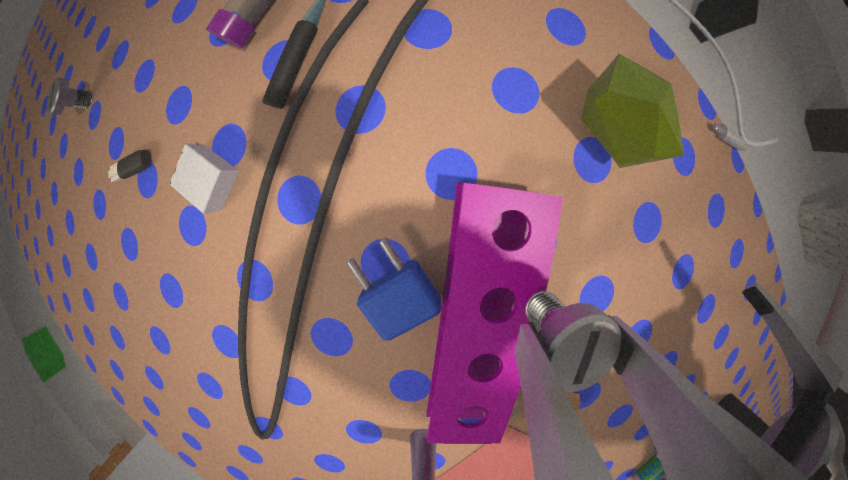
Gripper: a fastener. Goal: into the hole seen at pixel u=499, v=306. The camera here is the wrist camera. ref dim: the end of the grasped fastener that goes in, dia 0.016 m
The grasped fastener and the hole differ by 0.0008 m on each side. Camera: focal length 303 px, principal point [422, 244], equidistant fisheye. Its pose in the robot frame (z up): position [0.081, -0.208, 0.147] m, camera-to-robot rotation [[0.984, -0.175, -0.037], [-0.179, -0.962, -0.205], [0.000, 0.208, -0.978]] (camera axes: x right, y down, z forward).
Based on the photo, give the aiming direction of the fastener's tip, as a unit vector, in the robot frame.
[0.00, 0.00, -1.00]

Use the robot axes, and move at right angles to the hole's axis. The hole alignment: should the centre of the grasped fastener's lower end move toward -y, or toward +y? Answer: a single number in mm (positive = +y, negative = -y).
+3

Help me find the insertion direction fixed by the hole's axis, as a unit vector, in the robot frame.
[0.00, 0.00, -1.00]

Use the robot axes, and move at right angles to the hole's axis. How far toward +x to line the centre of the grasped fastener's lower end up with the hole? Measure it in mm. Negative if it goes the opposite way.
-19

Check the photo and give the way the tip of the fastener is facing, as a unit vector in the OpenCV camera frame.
[0.00, -0.21, 0.98]

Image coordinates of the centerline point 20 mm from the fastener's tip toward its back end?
[558, 326]

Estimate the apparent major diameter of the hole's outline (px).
40

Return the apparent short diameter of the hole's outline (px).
34

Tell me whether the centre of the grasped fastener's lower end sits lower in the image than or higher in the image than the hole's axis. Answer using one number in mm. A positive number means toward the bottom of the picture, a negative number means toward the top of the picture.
0

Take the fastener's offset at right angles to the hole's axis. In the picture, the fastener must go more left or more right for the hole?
More left

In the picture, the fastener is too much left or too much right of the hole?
Too much right

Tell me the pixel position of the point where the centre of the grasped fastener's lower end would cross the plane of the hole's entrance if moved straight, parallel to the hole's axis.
[539, 304]

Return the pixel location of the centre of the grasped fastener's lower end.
[541, 306]

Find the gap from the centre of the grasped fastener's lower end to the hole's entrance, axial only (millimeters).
3

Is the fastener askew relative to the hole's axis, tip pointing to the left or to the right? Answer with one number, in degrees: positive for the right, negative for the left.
0

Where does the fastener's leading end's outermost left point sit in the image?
[526, 307]
